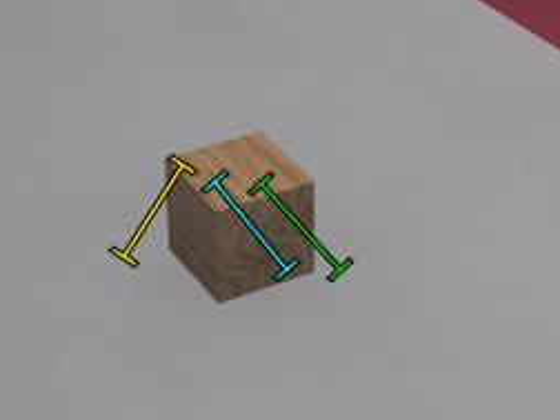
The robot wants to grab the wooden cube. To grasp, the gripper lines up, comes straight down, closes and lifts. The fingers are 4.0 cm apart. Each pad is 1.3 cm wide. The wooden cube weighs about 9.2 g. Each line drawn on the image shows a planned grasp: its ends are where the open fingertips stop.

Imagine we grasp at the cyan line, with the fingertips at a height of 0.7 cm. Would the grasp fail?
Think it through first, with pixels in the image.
Open fingertips: [214, 182] and [286, 269]
Way in: clear.
The fingers overlap it by 1.8 cm from their tips.
Width at the pads: 2.5 cm
Once gripped, the pads press on it head-on.
Weight: about 9.2 g
Center of mass: [239, 216], 0.4 cm horizontally from the middle of where it's gripped
The pads can hold that.
Answer: No
